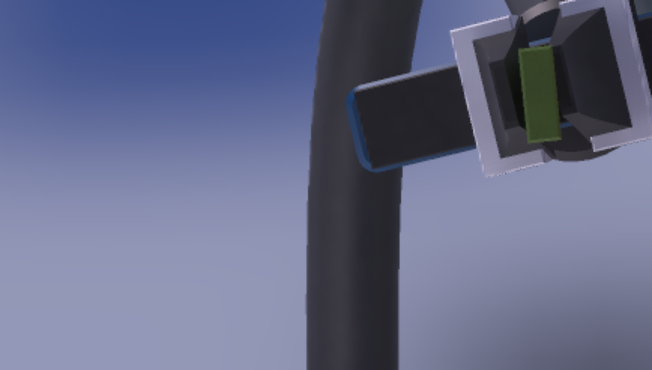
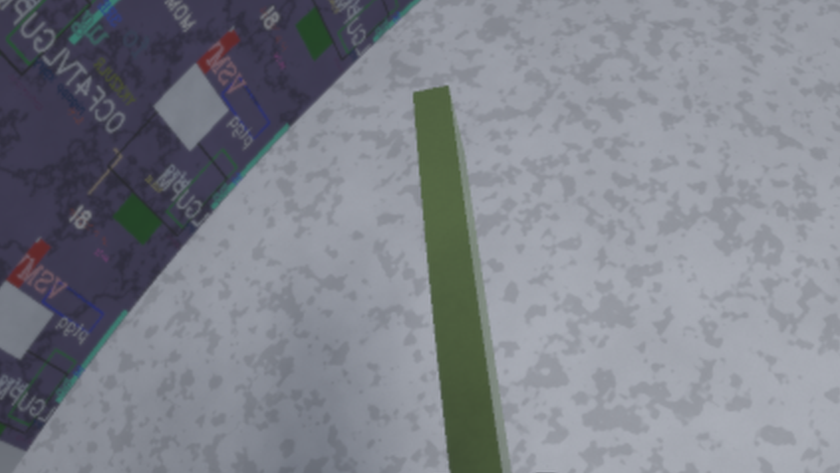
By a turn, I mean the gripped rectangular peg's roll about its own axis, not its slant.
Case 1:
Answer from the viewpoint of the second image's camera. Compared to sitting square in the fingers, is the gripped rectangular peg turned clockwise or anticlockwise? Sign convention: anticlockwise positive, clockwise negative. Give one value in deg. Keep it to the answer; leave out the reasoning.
+7.5
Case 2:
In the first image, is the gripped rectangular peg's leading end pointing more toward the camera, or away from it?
toward
